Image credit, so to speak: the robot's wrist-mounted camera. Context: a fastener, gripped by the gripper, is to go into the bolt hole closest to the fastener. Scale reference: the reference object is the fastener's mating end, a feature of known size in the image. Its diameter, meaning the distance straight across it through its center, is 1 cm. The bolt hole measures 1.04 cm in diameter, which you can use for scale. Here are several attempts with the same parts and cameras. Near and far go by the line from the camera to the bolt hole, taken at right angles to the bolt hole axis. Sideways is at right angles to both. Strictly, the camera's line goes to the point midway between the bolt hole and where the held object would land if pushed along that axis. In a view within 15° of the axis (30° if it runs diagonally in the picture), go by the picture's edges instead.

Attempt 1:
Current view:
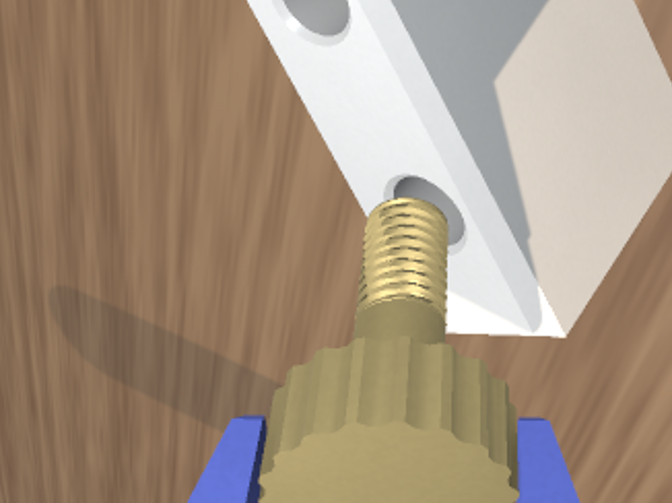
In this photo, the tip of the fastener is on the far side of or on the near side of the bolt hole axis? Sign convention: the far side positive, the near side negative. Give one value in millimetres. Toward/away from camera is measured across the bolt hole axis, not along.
-2
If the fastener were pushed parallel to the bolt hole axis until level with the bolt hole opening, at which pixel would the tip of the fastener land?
(424, 205)

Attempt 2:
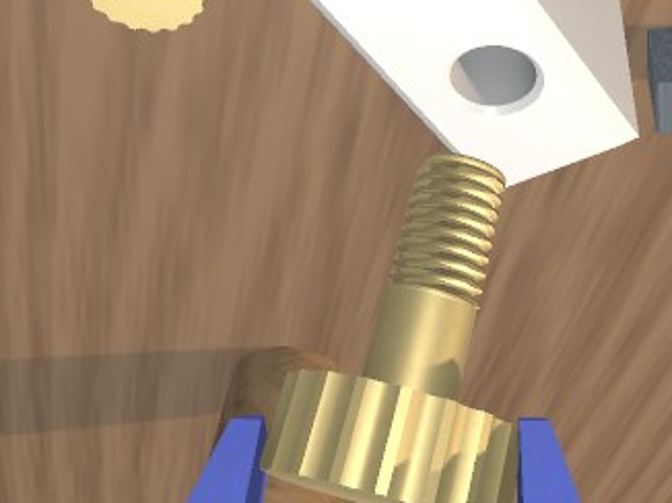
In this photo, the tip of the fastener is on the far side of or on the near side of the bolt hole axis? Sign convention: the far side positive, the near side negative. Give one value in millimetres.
0
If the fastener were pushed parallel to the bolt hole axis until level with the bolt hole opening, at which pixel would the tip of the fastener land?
(465, 84)

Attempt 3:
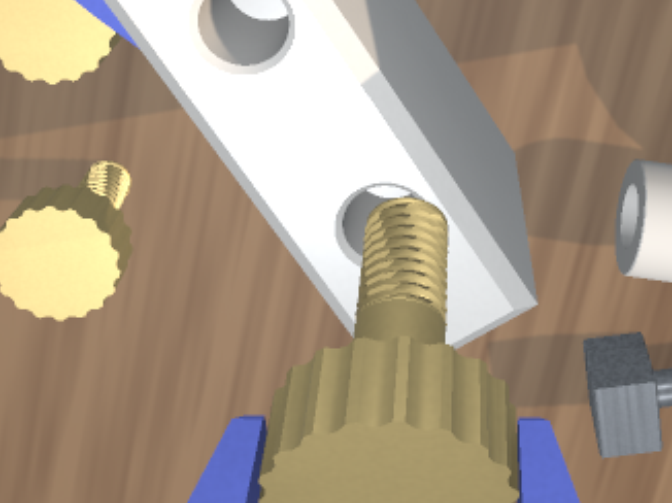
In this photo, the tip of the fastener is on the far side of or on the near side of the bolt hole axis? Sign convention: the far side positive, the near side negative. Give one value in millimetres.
-2
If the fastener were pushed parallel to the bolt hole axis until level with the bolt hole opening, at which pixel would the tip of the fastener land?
(407, 215)

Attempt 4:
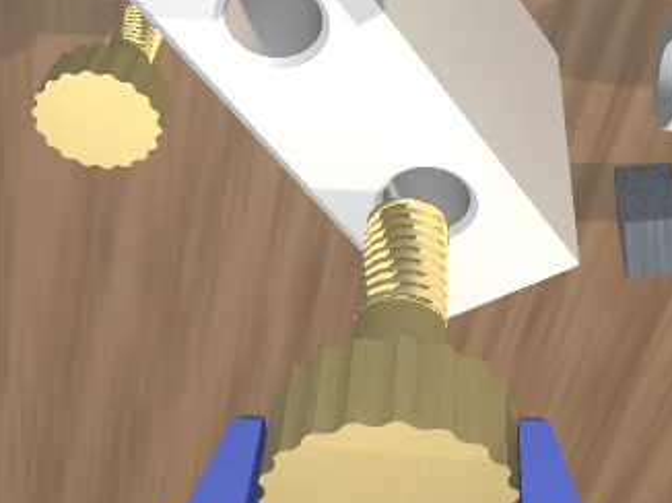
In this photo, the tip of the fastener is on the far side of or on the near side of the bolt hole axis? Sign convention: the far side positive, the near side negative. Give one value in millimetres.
3
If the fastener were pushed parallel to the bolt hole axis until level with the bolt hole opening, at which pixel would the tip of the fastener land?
(407, 222)
